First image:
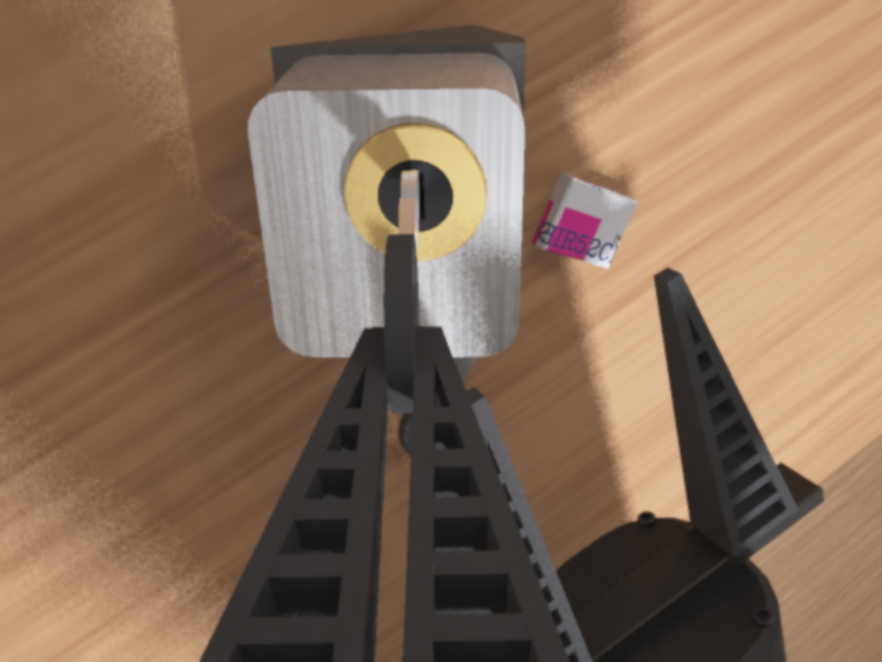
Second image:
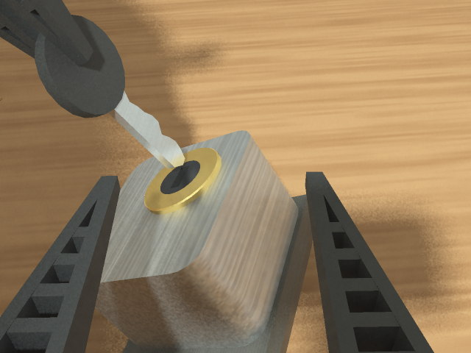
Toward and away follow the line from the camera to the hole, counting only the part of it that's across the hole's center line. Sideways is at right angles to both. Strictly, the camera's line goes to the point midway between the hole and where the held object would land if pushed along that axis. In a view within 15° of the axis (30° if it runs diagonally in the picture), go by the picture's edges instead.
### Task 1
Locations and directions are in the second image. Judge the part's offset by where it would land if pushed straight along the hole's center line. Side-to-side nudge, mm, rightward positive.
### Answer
-3 mm
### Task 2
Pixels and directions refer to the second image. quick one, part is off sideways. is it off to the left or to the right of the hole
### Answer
to the right
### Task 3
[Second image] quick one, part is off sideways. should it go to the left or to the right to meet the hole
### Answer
to the left
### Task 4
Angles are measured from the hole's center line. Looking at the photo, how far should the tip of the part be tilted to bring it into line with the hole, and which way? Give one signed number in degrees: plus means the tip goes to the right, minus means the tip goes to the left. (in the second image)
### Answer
-7°
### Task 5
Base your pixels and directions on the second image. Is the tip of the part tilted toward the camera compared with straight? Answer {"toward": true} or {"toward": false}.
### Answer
{"toward": false}
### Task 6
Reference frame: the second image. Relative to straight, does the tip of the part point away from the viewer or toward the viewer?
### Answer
away
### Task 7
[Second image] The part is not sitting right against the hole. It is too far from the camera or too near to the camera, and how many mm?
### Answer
Too far from the camera, by 4 mm.
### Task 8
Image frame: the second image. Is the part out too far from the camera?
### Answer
Yes
